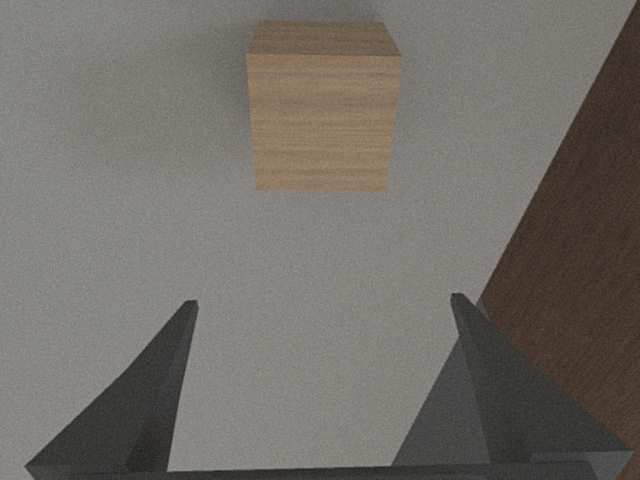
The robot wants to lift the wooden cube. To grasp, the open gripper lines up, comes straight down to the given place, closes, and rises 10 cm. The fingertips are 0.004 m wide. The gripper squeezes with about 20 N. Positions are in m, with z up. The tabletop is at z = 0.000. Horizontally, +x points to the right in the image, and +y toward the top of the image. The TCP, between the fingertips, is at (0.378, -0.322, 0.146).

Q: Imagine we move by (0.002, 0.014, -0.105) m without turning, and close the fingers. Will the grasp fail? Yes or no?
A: No

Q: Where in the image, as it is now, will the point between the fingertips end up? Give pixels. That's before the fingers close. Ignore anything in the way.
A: (324, 132)
